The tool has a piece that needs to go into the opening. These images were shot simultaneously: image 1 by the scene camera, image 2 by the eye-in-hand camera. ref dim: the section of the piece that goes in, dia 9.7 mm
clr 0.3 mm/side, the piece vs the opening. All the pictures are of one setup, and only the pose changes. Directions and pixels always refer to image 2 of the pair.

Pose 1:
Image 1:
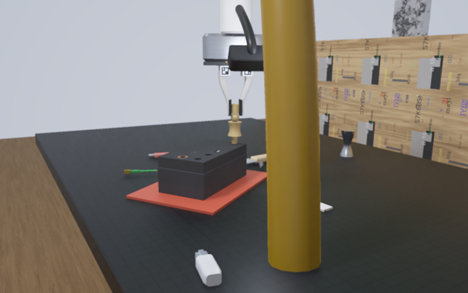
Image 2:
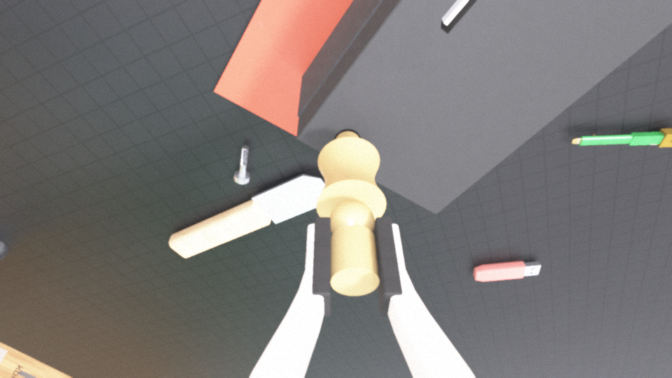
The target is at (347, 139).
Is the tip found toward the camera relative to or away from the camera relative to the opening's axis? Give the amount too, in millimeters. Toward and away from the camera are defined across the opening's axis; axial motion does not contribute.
0.0 mm
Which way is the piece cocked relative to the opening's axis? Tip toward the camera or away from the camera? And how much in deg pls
0°
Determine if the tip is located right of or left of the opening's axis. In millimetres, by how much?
0.0 mm
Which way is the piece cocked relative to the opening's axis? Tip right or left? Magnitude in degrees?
0°

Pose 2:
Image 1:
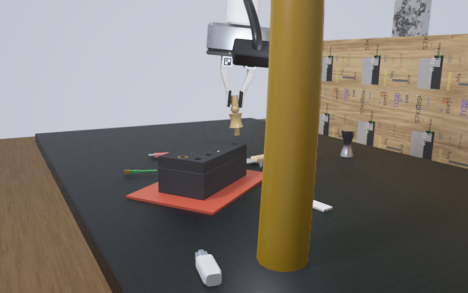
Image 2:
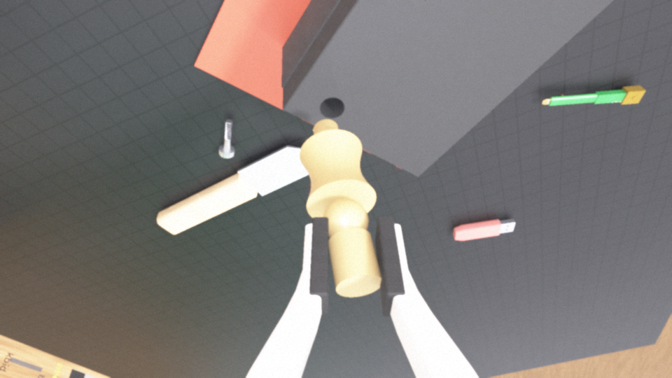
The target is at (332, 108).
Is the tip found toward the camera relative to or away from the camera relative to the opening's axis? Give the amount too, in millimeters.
1.6 mm toward
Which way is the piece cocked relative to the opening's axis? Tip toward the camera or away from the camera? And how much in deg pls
4° toward
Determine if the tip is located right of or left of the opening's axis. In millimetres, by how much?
3.7 mm left
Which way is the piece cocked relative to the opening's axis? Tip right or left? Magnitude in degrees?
4° left

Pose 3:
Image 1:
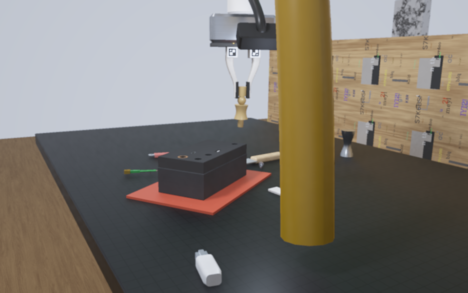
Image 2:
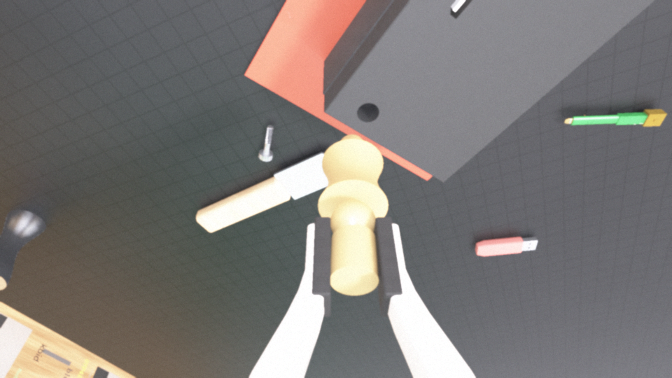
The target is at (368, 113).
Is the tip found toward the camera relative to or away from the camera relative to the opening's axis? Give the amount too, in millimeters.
5.1 mm toward
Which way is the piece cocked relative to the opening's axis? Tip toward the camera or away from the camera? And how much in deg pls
2° away
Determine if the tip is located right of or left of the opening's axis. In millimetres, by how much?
8.3 mm left
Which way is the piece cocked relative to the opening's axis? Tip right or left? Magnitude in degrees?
1° right

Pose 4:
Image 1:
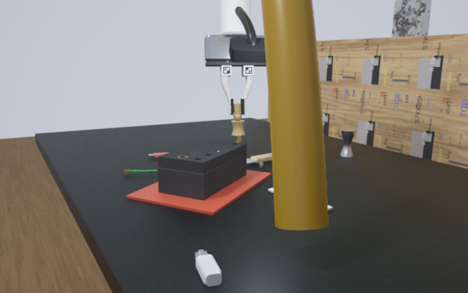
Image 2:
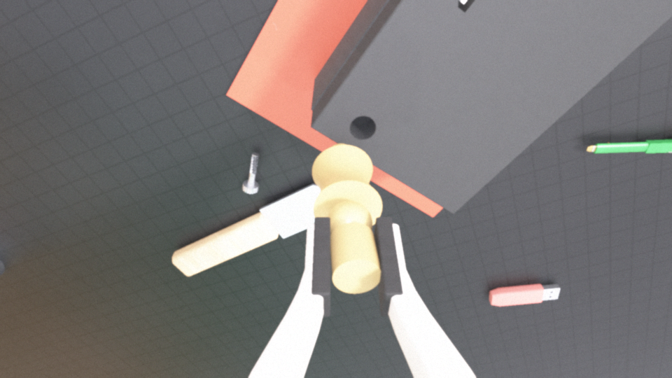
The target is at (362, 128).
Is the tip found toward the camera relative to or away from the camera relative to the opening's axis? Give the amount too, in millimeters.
10.3 mm away
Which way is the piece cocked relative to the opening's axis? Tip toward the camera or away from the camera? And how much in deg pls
0°
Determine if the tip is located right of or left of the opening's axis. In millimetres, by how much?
10.0 mm left
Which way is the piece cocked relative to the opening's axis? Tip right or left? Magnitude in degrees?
3° left

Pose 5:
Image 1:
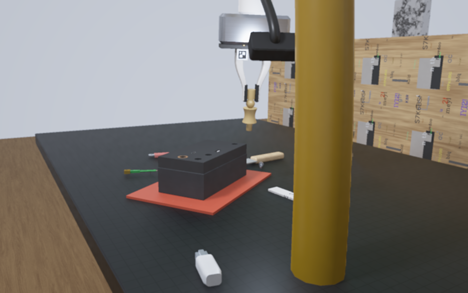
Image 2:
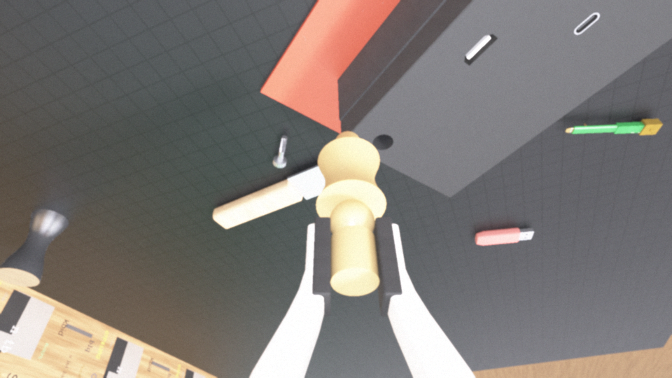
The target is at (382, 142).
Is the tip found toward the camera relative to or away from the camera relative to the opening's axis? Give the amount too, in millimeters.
28.9 mm toward
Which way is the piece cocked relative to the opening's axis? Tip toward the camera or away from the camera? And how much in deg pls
6° away
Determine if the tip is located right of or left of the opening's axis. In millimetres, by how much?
15.6 mm left

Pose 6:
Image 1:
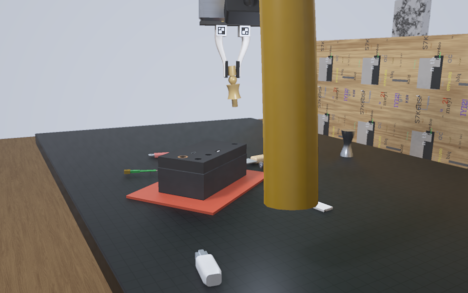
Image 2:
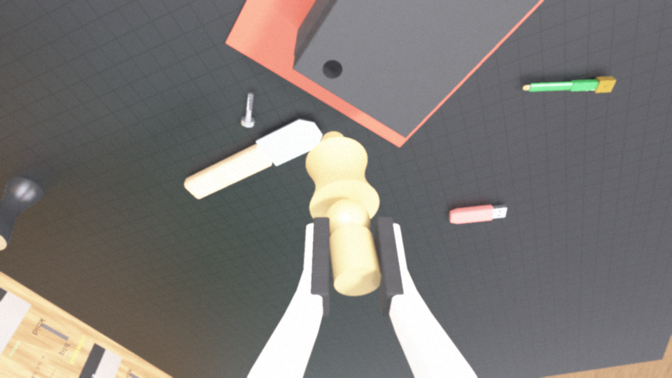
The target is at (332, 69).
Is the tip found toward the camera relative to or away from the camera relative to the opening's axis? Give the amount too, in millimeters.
0.1 mm away
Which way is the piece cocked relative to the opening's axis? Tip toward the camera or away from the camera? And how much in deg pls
0°
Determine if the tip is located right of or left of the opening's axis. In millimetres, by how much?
0.0 mm
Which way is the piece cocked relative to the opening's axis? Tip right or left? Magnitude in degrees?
6° left
